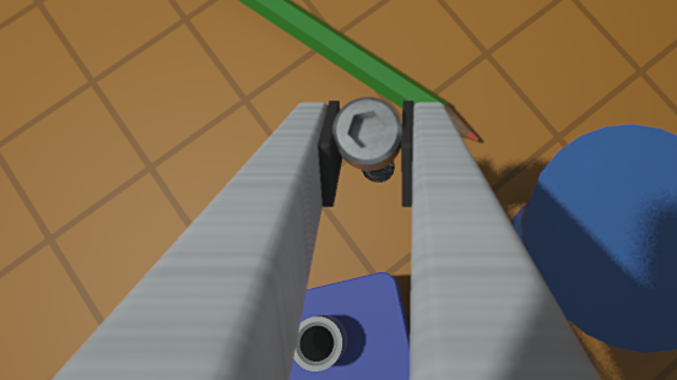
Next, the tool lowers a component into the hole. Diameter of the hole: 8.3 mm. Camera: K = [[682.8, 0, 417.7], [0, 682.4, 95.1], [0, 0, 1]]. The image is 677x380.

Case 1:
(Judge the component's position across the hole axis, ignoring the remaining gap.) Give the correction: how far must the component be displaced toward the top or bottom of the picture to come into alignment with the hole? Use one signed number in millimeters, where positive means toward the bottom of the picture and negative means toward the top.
+40.3 mm

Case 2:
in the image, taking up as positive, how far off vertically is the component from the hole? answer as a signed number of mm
+40.3 mm

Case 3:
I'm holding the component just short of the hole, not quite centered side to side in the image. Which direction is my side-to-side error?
Rightward.

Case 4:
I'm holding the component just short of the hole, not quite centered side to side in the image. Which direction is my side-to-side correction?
Leftward.
